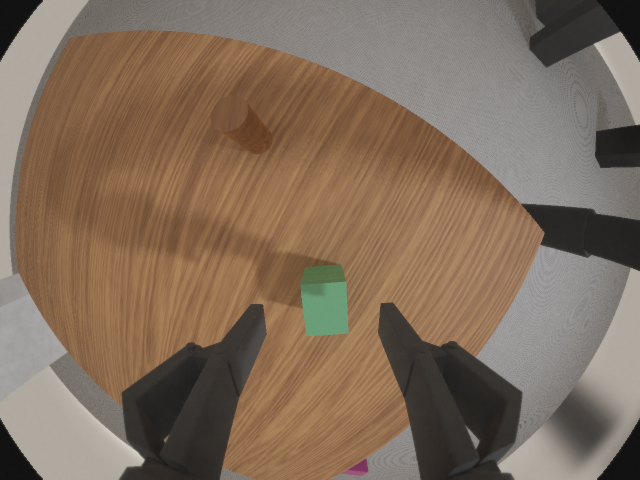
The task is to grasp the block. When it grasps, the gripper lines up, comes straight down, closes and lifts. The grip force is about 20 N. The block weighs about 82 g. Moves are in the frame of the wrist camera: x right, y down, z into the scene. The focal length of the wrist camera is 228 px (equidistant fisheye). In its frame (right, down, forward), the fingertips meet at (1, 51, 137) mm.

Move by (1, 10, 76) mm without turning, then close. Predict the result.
It's held firmly, and lifts cleanly.

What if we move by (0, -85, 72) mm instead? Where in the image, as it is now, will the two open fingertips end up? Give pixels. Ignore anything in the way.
(282, 203) and (360, 202)

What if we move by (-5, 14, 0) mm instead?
(259, 339) and (370, 339)

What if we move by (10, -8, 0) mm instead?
(280, 308) and (395, 305)

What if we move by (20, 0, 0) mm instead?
(295, 321) and (407, 316)
